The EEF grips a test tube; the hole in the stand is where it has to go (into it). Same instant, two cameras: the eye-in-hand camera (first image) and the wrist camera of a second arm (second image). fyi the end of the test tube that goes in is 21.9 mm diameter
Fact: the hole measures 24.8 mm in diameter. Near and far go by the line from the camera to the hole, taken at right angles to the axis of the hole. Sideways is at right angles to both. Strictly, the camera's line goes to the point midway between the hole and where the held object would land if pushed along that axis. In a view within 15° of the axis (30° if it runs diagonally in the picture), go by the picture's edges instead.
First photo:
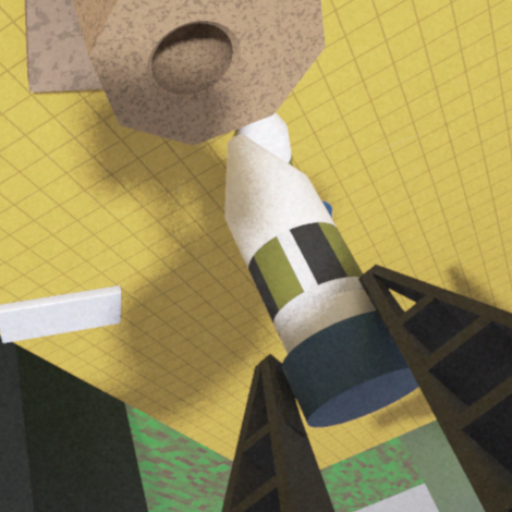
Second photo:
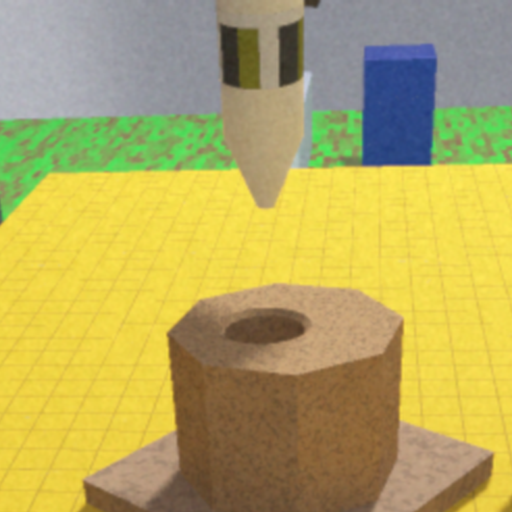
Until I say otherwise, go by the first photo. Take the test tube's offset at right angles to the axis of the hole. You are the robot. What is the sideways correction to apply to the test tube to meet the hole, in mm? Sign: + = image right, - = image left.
-1.7 mm
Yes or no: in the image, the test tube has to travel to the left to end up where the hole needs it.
Yes
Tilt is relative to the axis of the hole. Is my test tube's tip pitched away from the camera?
No.
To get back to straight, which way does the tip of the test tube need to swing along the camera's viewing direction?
Away from the camera
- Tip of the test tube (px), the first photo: [237, 142]
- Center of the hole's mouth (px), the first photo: [194, 64]
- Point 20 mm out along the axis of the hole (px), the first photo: [213, 107]
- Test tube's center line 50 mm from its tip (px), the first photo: [323, 310]
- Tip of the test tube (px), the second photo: [265, 204]
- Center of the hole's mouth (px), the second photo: [264, 325]
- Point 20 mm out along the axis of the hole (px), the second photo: [261, 260]
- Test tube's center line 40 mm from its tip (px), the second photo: [261, 53]
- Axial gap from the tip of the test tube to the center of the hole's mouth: 35.8 mm
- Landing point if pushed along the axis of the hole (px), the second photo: [269, 325]
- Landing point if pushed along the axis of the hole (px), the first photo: [199, 61]
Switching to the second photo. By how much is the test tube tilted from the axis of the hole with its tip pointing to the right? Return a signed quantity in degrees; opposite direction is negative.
-0.1
